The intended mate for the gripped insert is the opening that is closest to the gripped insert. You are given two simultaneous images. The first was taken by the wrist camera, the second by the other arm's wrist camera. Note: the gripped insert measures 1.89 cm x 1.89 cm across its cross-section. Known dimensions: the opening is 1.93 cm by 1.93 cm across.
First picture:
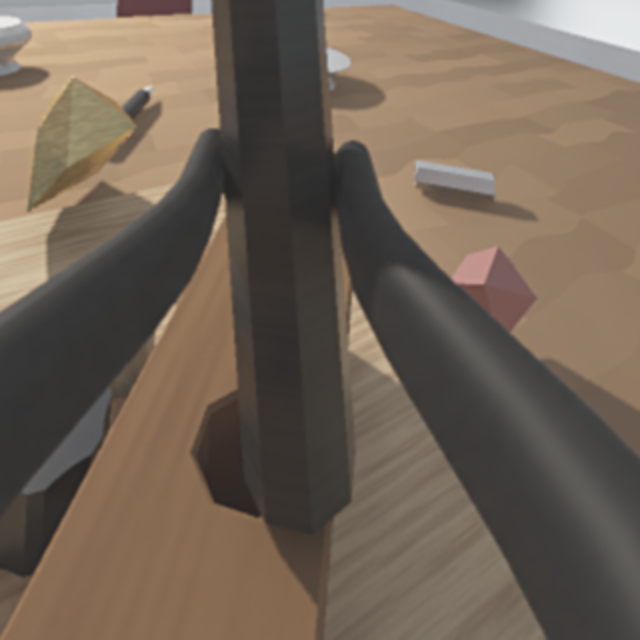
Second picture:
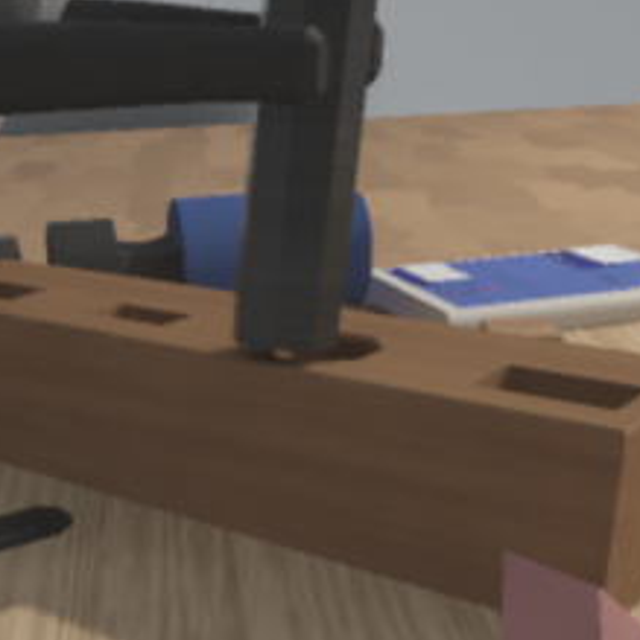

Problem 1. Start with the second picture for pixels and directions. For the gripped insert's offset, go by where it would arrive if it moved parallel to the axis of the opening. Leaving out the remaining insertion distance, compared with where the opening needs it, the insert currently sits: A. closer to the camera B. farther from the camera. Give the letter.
A
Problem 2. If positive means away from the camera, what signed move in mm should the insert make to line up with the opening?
+7 mm
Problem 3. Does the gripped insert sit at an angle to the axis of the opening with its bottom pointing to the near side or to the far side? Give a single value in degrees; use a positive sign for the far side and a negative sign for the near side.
-6.5
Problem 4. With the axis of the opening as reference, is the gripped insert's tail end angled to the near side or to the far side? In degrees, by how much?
far side, 6.5°
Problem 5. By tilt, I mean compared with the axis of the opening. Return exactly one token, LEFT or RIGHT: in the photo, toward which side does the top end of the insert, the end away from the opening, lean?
RIGHT
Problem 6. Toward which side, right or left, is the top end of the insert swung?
right
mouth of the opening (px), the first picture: (251, 444)
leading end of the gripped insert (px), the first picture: (300, 464)
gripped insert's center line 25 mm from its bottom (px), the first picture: (290, 324)
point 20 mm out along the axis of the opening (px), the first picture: (258, 342)
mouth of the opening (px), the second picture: (324, 346)
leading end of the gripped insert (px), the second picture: (283, 342)
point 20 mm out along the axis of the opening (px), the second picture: (327, 242)
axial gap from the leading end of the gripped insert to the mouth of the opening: 3 mm
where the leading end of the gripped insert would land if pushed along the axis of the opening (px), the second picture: (283, 355)
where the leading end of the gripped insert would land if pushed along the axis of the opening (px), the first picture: (299, 478)
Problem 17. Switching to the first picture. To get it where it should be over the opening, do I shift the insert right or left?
left
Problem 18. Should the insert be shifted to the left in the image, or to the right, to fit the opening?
It should be shifted to the left.
